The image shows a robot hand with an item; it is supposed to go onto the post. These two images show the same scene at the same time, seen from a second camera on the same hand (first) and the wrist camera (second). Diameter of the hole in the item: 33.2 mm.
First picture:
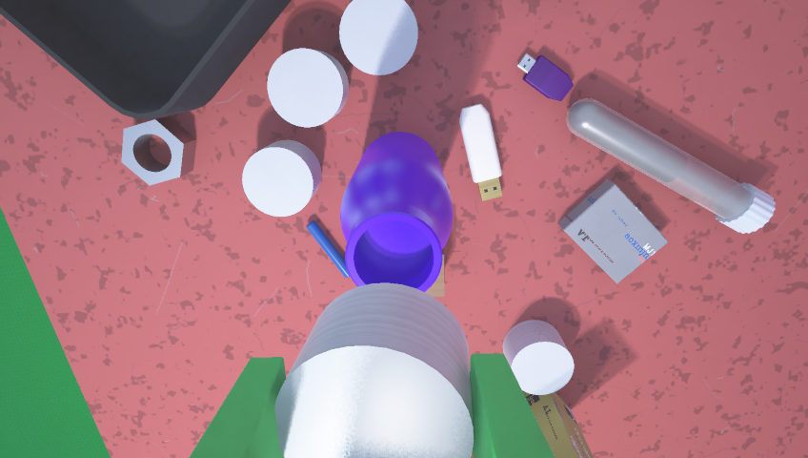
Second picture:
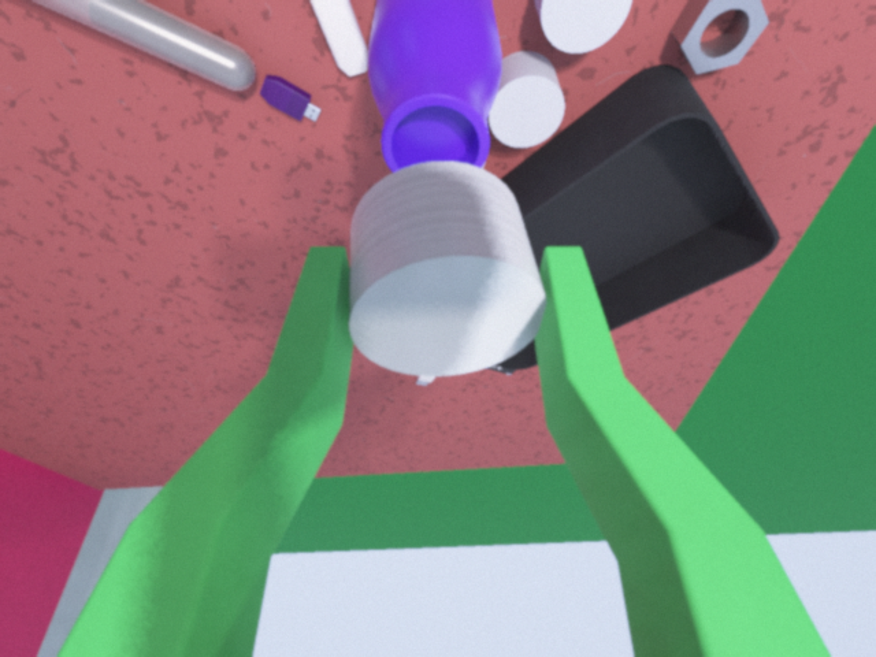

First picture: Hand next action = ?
Tilt the item's rear end 5° to the right, pivoting on its leading end. Shift the item 7 mm nearer to the camera. Then push it straight on.
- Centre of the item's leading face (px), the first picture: (389, 354)
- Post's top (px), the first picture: (393, 258)
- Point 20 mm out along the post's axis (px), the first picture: (391, 286)
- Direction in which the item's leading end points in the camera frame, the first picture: [0.11, -0.32, 0.94]
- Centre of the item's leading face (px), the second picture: (436, 234)
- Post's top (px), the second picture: (435, 148)
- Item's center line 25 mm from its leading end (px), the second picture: (448, 323)
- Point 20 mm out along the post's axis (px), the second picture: (435, 192)
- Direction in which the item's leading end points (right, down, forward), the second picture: [-0.10, -0.81, 0.58]
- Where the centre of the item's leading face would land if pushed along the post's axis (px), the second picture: (435, 127)
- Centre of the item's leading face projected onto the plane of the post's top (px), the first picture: (393, 277)
